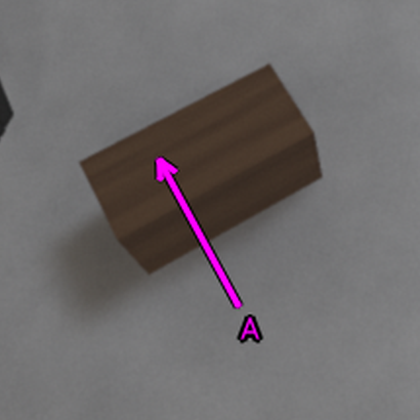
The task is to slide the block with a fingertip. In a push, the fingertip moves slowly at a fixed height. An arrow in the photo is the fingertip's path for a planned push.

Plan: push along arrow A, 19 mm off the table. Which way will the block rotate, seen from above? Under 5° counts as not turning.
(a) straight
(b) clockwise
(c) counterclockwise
b

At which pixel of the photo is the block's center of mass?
(208, 170)

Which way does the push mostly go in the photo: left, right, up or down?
up

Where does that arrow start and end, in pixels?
From (237, 305) to (159, 160)
